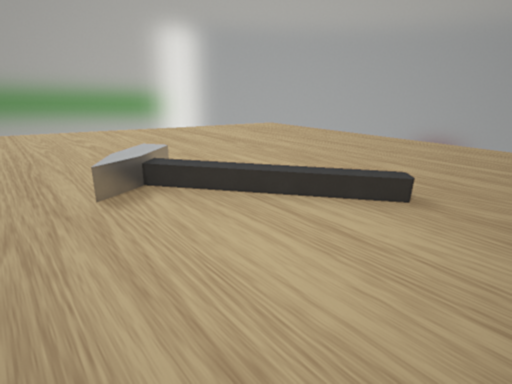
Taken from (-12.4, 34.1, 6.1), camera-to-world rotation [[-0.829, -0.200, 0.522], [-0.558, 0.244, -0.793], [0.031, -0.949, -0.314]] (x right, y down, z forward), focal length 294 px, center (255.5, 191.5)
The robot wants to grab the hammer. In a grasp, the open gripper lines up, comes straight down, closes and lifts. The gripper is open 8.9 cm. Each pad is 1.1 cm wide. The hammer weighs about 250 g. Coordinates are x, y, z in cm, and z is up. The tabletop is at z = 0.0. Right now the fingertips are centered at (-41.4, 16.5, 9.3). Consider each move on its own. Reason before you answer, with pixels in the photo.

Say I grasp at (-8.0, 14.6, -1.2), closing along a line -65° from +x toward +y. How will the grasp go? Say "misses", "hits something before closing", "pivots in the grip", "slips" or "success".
Open fingertips: (372, 242) and (349, 191)
Their height above the table: -1.2 cm
Way in: a finger hits the table at (365, 225).
Answer: hits something before closing

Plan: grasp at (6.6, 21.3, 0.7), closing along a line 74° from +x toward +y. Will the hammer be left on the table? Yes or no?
Open fingertips: (67, 177) and (191, 161)
Their height above the table: 0.7 cm
Way in: clear.
The fingers overlap it by 1.4 cm from their tips.
Width at the pads: 4.0 cm
Once gripped, the pads press on it about 15° from head-on.
Weight: about 250 g
Center of mass: (153, 167), 1.6 cm horizontally from the middle of where it's gripped
The pads can hold that.
Answer: No

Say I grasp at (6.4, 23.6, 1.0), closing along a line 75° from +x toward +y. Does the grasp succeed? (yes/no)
Open fingertips: (26, 181) and (170, 162)
Their height above the table: 1.0 cm
Way in: clear.
The fingers overlap it by 1.1 cm from their tips.
Width at the pads: 3.6 cm
Once gripped, the pads press on it about 30° from head-on.
Weight: about 250 g
Center of mass: (153, 167), 1.0 cm horizontally from the middle of where it's gripped
The pads can hold that.
Answer: yes
